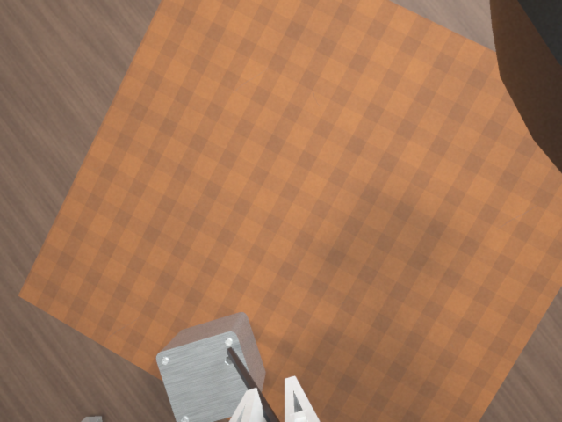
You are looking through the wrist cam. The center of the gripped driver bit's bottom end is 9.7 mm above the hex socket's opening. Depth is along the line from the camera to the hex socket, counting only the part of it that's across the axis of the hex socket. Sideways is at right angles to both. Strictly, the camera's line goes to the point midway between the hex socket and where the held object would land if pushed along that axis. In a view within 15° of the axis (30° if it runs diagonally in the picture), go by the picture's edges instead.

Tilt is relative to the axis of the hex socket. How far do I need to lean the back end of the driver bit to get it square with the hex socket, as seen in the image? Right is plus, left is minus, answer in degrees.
-28°

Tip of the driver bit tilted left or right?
Left

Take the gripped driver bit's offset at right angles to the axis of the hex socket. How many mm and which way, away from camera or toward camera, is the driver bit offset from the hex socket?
10.5 mm toward the camera.

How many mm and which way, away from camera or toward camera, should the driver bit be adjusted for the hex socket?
10.5 mm away from the camera.

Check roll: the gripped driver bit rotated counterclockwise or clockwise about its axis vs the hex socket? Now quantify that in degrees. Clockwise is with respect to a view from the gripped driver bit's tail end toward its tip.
Unclear from this view: probably between 20° clockwise and 14° counterclockwise. A closer look or another angle would help.

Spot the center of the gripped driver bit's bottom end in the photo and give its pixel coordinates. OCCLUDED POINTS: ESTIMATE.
[229, 350]

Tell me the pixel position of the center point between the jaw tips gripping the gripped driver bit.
[276, 400]

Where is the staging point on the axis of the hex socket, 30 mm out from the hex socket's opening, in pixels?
[214, 391]

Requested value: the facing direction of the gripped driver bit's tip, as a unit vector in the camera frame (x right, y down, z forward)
[-0.42, -0.07, 0.91]

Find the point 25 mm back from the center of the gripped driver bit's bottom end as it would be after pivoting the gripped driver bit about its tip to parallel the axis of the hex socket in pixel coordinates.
[217, 375]

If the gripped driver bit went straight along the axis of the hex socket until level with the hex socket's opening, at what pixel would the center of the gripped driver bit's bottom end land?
[233, 342]
